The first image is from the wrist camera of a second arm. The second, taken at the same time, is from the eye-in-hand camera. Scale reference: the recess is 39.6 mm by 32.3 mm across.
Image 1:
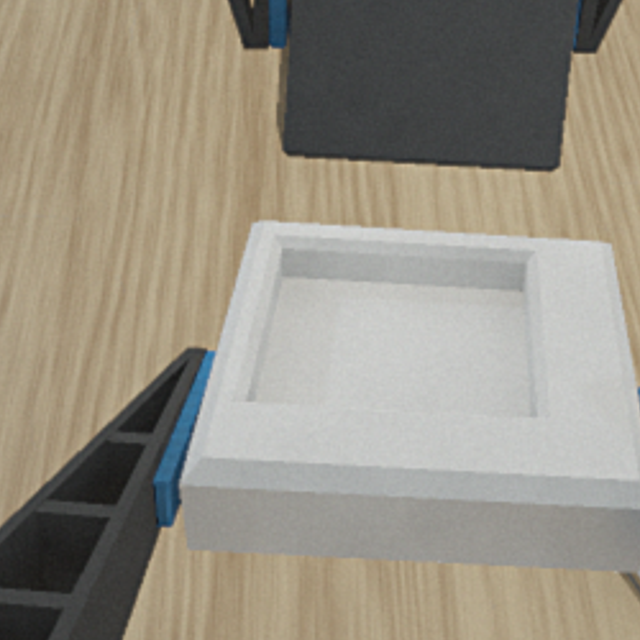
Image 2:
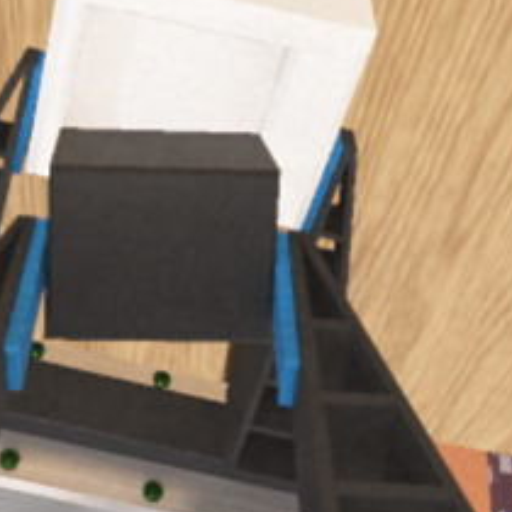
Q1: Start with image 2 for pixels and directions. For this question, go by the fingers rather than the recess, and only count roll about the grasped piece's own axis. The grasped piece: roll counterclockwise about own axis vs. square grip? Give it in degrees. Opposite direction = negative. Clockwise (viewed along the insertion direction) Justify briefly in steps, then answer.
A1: Across its leading end, its midline runs from (62, 202) to (250, 206)
Square in the fingers, that would run from (62, 200) to (250, 207)
So it's rolled about 1° counterclockwise
Answer: 1

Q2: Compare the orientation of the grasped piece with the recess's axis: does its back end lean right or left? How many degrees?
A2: Right, 4°

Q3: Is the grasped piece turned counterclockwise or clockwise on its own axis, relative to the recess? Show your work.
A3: Across its leading end, its midline runs from (62, 202) to (250, 206)
Matched to the recess, that would run from (64, 186) to (247, 222)
So it's rolled about 10° counterclockwise
Answer: Counterclockwise

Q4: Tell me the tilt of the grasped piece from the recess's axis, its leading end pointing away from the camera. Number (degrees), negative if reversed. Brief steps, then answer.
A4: If it were straight, the grasped piece would be seen about 43° from end-on
It's seen about 18° from end-on
Its back end leans 43 - 18 = 25° closer to the camera, so its leading end points farther from the camera
Answer: 25

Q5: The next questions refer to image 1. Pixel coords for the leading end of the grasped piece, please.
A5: (407, 149)

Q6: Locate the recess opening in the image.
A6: (399, 318)

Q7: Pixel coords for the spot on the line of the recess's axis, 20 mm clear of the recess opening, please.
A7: (405, 212)

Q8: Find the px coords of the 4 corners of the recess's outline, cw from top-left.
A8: (281, 241), (527, 256), (538, 410), (245, 394)

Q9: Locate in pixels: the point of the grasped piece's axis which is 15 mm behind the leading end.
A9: (417, 34)

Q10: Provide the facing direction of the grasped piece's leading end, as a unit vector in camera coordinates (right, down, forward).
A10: [-0.09, 0.99, 0.14]

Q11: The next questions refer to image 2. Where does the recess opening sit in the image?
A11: (171, 97)

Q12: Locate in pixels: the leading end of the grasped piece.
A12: (157, 204)

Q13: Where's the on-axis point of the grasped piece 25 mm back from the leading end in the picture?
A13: (162, 257)

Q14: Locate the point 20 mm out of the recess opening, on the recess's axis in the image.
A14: (162, 164)

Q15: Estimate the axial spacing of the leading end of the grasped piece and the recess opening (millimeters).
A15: 30.4 mm

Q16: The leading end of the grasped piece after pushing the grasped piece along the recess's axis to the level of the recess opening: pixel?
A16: (171, 97)

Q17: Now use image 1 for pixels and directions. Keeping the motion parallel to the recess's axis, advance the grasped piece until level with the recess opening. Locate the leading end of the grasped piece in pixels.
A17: (399, 318)

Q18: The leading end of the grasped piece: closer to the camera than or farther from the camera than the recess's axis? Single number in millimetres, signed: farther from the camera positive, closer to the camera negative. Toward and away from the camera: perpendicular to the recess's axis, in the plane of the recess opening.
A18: 0.1

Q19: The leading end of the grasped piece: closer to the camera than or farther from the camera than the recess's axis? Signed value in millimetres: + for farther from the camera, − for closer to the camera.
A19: 0.1
